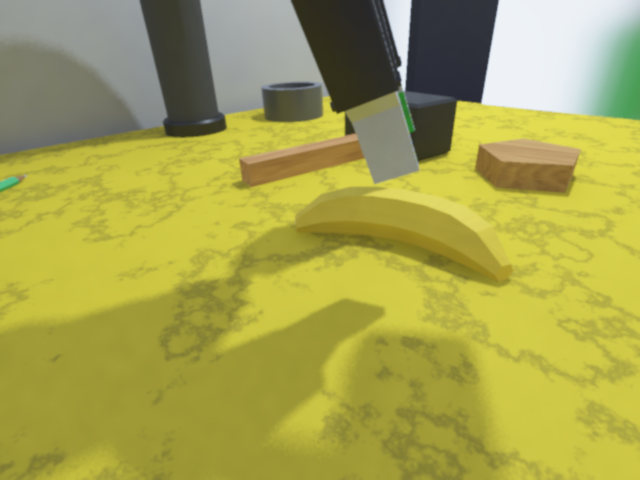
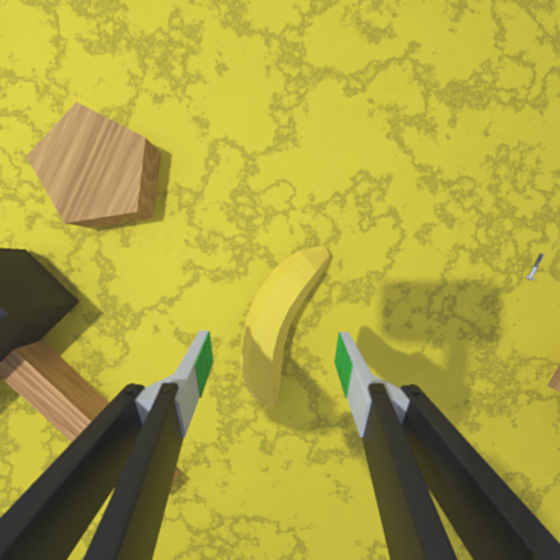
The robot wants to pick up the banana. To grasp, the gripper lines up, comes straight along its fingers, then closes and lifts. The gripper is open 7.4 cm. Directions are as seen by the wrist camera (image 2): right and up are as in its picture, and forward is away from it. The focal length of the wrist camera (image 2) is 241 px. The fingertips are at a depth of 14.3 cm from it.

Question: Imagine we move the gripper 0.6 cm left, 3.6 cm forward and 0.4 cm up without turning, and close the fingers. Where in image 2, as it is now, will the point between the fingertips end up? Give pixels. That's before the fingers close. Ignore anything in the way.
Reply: [267, 328]

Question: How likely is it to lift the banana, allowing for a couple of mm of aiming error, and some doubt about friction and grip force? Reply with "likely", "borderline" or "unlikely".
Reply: borderline

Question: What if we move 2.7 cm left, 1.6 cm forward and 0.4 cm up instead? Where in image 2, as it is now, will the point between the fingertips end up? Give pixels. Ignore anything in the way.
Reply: [233, 334]

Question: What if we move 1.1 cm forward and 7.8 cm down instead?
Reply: [274, 463]

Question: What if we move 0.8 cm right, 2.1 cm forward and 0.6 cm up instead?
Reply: [286, 329]
